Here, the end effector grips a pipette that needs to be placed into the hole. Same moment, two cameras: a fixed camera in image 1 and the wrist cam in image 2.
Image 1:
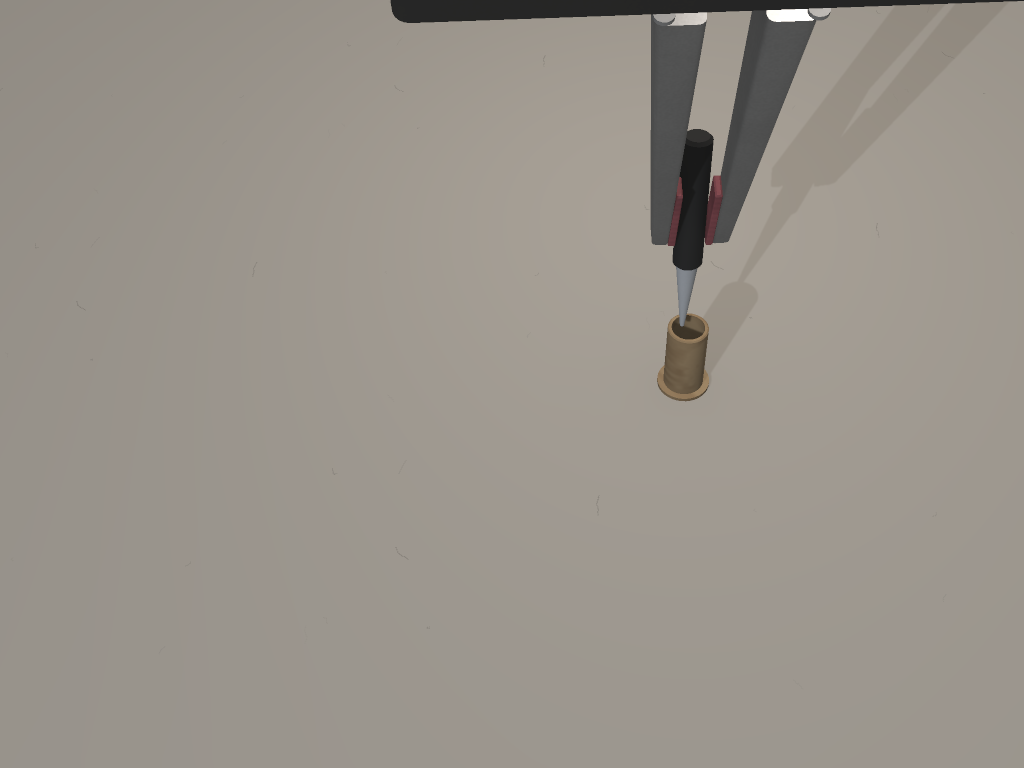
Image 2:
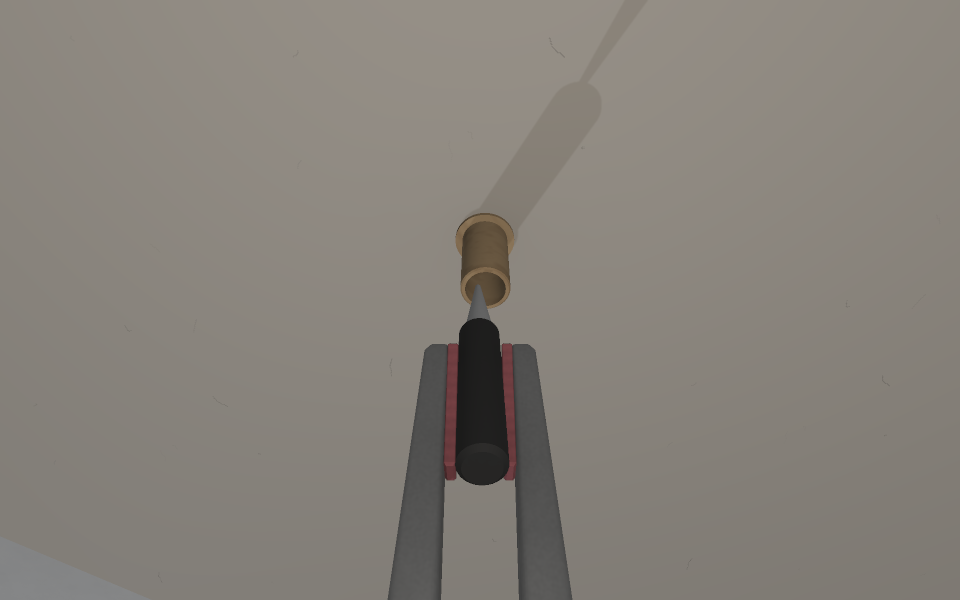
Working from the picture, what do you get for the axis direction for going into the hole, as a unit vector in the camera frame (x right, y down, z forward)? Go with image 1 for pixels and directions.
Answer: [0.03, 0.65, 0.76]

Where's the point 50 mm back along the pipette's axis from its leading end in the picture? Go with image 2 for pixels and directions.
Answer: (480, 401)

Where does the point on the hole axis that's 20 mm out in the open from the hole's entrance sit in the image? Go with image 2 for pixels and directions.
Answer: (486, 336)

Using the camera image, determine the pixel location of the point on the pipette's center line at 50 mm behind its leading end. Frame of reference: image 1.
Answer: (693, 192)

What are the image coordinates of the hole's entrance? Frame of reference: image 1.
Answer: (688, 327)

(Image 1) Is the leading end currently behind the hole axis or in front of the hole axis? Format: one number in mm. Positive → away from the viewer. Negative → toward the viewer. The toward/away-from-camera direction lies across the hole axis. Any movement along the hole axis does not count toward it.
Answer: 1

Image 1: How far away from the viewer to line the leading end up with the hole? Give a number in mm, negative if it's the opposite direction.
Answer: -1

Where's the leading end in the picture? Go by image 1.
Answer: (682, 324)

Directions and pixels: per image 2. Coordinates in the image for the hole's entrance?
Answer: (485, 289)

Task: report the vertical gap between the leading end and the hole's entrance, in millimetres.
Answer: 0 mm

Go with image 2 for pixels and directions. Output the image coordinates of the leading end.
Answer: (477, 286)

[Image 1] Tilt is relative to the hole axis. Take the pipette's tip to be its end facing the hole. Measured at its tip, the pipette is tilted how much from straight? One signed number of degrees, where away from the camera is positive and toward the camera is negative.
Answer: -7.6°

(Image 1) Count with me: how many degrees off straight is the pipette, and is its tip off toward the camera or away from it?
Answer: 7.6 degrees, toward the camera.

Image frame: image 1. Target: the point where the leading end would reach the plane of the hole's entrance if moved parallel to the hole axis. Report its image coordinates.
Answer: (681, 325)

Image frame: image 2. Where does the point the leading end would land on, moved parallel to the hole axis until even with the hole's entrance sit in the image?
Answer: (477, 286)

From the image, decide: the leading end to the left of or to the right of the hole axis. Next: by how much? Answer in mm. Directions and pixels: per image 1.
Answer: left, 2 mm

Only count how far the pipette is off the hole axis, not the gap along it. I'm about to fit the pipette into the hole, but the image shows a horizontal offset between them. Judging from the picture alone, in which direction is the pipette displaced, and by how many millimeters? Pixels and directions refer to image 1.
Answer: Left, 2 mm.

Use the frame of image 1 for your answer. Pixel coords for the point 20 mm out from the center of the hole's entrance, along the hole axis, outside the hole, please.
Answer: (692, 282)

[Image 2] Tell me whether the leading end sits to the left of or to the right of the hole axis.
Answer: left

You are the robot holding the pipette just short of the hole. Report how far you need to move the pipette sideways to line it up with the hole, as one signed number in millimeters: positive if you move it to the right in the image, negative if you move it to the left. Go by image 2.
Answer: +2 mm
